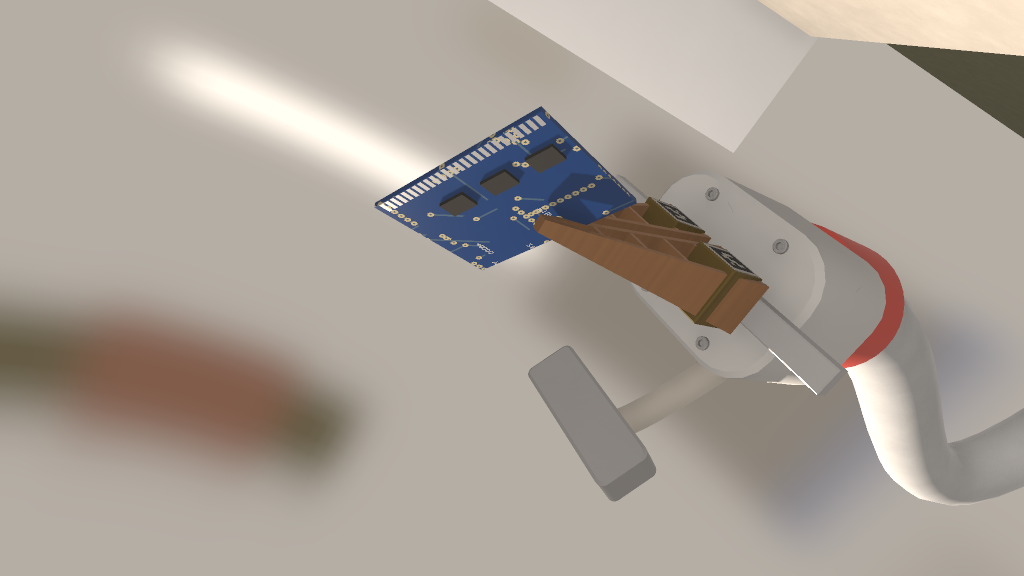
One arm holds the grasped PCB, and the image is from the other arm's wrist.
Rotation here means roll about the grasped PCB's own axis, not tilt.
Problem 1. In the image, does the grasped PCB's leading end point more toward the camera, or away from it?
Toward
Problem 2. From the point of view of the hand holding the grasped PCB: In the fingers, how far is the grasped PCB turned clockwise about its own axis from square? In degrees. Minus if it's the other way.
-30
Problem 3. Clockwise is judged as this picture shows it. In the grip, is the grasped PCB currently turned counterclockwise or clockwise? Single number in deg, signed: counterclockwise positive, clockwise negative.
-30
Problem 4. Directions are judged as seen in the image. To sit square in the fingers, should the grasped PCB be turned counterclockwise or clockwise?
Counterclockwise
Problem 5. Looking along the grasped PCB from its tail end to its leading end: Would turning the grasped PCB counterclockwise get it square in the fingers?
No
